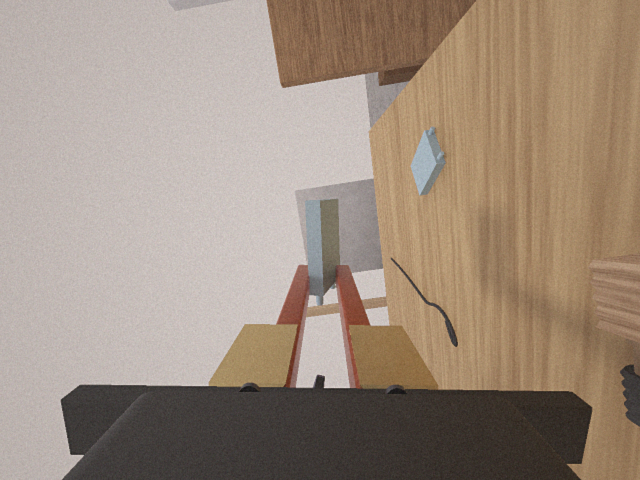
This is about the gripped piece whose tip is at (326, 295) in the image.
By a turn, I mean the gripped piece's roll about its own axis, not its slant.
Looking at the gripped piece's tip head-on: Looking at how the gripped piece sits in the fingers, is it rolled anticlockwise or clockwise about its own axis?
Anticlockwise
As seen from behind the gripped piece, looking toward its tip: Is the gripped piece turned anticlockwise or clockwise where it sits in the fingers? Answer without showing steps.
Clockwise
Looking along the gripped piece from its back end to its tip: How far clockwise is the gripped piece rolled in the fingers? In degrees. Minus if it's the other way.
18
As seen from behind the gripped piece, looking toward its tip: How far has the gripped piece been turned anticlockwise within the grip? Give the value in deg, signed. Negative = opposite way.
-18
